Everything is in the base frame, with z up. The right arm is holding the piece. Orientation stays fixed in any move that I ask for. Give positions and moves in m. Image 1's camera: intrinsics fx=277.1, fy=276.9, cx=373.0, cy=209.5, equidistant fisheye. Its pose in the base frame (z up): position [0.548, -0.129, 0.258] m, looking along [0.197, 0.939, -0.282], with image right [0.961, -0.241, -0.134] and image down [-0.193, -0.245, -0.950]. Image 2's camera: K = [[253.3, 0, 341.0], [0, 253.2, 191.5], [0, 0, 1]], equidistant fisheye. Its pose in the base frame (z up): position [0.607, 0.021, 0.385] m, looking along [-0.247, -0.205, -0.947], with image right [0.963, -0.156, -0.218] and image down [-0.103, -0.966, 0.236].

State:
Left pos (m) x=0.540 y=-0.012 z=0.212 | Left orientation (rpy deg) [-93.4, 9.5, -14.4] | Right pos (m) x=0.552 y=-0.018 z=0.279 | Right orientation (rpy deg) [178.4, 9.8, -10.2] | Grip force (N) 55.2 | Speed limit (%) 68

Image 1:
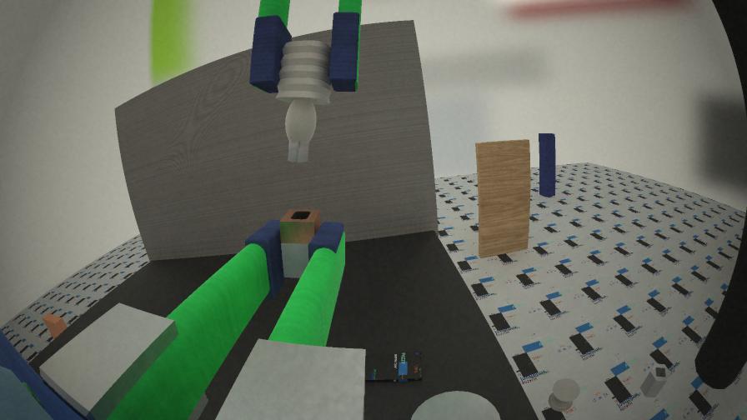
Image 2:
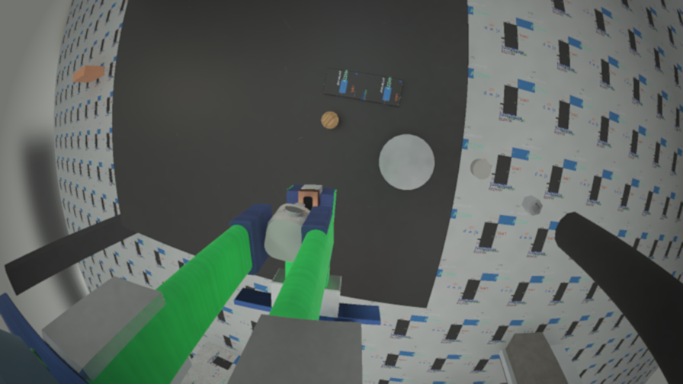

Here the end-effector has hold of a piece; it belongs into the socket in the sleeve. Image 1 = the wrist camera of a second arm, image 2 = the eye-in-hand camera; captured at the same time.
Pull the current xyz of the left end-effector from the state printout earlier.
x=0.540 y=-0.012 z=0.212
